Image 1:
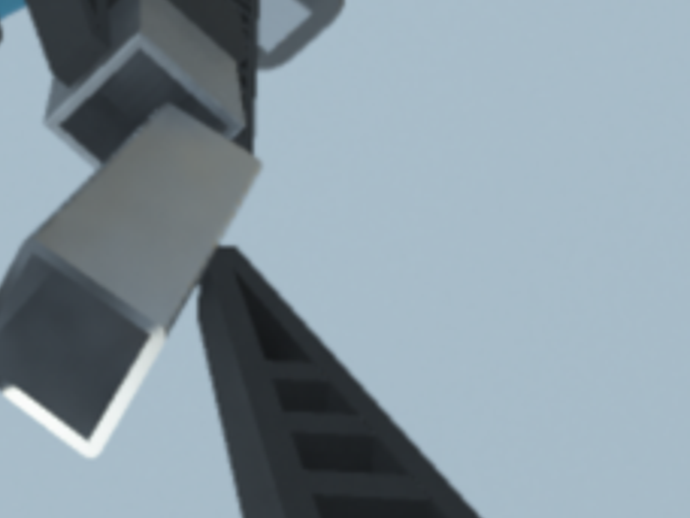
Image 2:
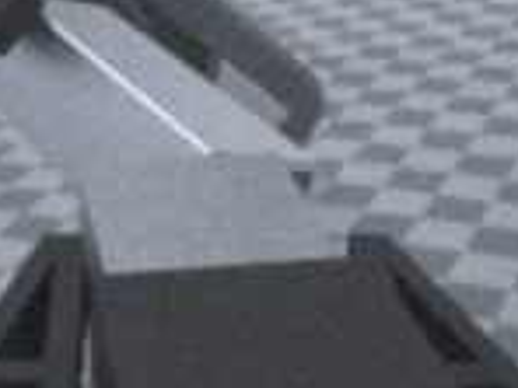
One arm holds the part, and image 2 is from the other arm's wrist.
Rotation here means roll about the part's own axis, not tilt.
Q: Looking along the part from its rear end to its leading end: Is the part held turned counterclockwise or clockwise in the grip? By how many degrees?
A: clockwise, 25°
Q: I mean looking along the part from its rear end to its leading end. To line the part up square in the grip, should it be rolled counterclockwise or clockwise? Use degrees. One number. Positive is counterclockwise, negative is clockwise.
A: 25
